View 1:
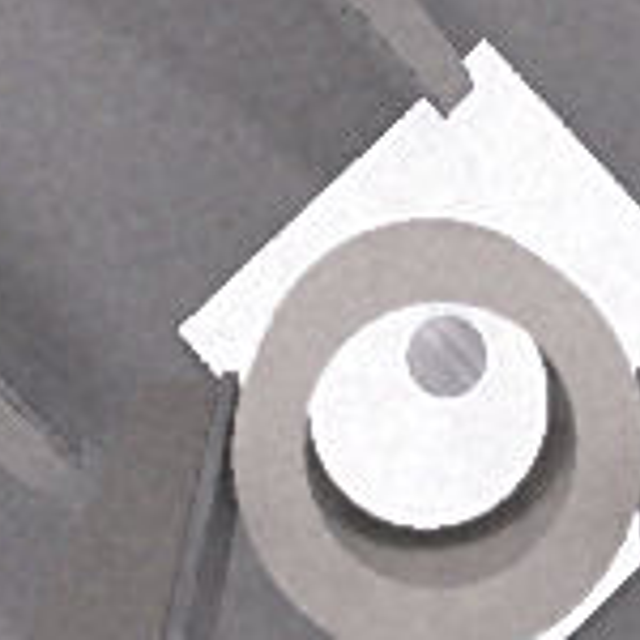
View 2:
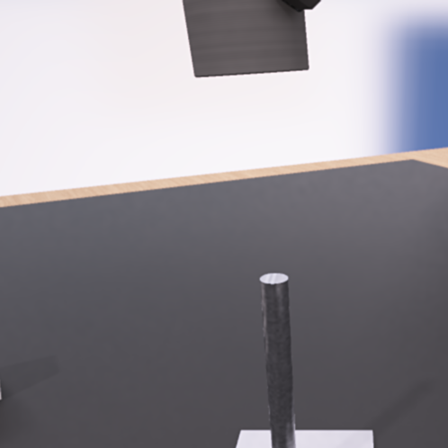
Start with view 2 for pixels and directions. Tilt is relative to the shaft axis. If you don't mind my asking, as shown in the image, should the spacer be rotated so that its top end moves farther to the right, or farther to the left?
Its top end should move 3° farther to the right.
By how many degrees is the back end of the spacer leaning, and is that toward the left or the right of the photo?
3°, toward the left.
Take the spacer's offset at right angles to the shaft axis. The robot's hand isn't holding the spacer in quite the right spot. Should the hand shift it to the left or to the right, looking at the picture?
It should shift it to the right.
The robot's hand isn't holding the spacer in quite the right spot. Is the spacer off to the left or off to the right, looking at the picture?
It's off to the left.
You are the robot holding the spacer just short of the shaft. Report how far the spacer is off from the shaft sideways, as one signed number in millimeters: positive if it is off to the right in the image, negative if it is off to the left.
-1.8 mm
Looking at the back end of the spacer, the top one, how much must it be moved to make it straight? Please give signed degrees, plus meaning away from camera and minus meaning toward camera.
-2°
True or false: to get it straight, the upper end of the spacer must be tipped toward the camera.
True
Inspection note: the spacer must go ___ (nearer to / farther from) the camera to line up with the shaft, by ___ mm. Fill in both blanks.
Farther from, 1.3 mm
